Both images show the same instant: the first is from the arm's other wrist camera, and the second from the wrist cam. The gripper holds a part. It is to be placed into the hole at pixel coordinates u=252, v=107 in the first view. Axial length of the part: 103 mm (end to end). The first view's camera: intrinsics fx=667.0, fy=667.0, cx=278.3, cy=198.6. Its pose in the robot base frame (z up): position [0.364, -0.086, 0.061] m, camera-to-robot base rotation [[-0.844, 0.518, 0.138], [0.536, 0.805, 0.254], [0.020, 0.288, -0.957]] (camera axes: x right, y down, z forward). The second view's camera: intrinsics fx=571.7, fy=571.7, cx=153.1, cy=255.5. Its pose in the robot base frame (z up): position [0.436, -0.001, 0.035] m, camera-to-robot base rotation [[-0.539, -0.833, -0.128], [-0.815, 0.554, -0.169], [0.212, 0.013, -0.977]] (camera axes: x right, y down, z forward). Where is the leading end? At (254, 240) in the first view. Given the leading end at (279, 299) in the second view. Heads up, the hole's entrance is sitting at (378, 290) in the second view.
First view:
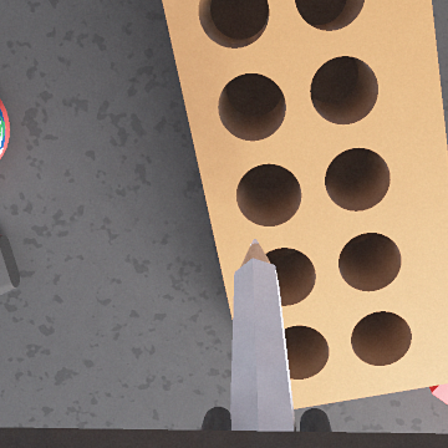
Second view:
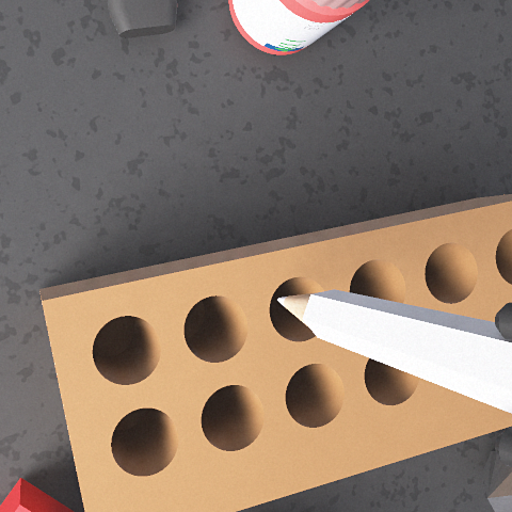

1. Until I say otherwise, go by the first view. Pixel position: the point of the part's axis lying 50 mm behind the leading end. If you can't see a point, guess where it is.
(260, 352)
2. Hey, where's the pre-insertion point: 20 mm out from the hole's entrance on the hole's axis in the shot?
(250, 122)
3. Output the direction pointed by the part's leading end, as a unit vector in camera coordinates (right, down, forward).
[-0.05, -0.31, 0.95]
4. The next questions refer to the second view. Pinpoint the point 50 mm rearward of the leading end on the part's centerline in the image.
(422, 342)
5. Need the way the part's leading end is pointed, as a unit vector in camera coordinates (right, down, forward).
[-0.19, -0.05, 0.98]
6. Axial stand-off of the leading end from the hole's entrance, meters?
0.0077 m
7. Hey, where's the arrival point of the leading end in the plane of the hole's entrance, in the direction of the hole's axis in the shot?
(266, 296)
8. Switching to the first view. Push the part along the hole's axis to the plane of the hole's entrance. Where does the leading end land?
(255, 229)
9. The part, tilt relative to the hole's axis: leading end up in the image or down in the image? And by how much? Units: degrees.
up, 1 degree
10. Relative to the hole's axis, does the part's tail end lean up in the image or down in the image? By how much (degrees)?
down, 1 degree
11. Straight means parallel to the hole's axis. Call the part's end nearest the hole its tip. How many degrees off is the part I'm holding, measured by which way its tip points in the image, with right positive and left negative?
-2°
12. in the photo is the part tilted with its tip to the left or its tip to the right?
left
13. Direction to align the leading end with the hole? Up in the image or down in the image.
up
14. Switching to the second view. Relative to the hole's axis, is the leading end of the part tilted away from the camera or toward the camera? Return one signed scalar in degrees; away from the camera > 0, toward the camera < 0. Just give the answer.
1
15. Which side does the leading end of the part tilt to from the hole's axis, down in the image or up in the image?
up
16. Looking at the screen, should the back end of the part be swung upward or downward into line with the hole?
upward
